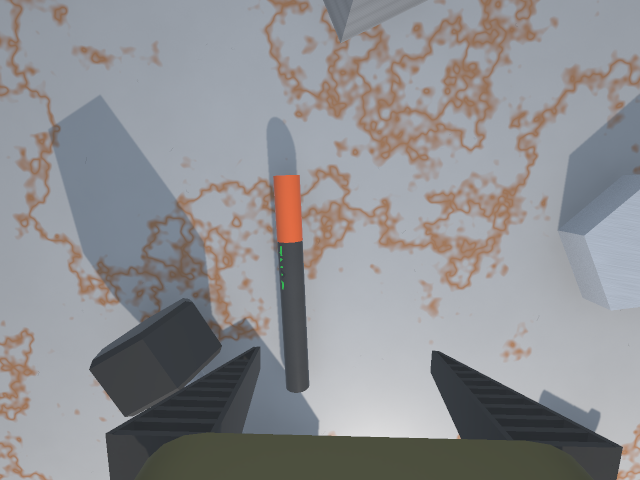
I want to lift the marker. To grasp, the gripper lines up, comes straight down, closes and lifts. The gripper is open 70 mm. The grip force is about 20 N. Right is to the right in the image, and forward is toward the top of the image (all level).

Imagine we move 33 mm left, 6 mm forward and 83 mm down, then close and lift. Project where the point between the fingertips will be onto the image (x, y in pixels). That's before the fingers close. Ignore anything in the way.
[287, 284]

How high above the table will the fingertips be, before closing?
3 mm

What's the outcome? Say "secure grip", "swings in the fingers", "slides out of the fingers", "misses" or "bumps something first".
secure grip

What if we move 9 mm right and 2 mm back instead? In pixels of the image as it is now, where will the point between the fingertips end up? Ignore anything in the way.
[367, 363]

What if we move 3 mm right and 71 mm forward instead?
[355, 183]
